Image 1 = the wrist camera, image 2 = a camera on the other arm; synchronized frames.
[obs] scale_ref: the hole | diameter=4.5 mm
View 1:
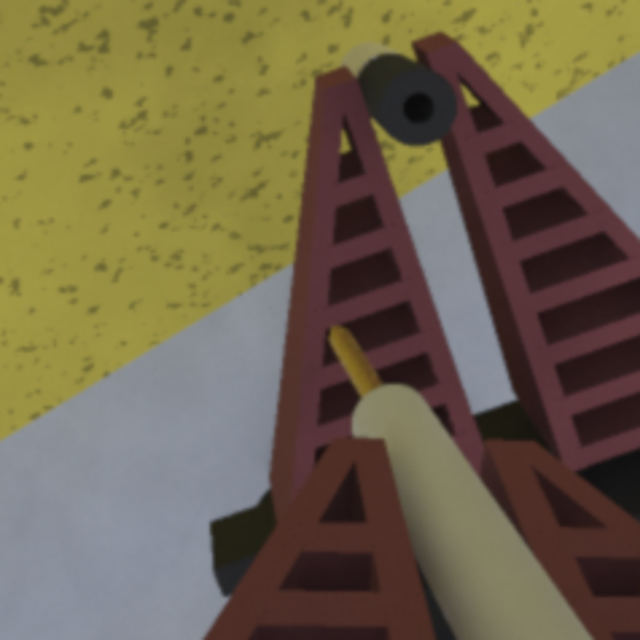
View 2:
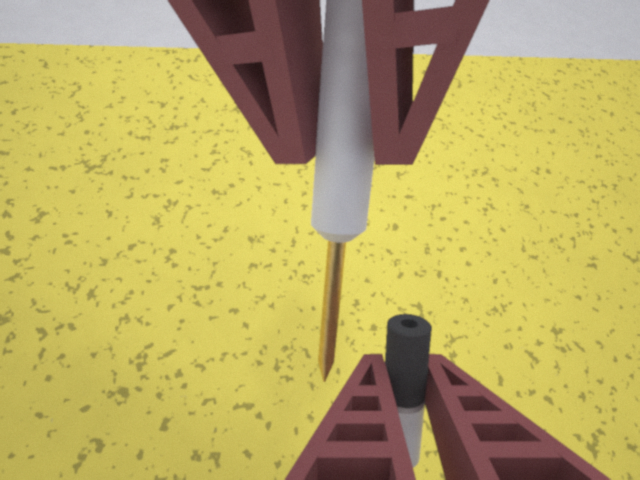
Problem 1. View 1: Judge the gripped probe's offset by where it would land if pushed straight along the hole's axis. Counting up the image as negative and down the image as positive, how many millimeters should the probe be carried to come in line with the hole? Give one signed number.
-31 mm

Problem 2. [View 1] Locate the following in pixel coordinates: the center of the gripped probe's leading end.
(333, 326)

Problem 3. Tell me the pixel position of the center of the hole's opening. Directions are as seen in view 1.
(418, 108)

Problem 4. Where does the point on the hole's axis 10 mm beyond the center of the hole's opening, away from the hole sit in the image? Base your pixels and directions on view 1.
(434, 119)

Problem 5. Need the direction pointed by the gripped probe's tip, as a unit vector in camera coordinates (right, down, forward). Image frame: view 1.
[-0.12, -0.16, 0.98]

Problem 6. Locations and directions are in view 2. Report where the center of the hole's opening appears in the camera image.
(409, 323)

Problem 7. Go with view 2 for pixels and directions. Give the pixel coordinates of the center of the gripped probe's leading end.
(324, 381)

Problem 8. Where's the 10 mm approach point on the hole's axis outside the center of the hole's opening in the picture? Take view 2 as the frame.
(411, 287)

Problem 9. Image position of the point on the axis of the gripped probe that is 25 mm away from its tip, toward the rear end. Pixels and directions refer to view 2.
(335, 259)

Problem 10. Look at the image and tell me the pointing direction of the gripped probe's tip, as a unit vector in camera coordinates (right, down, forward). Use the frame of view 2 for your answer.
[-0.08, 0.94, 0.33]

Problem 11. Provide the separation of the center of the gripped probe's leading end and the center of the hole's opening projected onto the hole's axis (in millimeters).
2

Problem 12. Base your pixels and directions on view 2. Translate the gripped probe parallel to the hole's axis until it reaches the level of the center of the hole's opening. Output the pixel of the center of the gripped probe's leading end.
(324, 389)

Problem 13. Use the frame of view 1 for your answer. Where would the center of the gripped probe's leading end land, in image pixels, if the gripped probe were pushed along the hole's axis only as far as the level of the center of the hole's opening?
(331, 321)
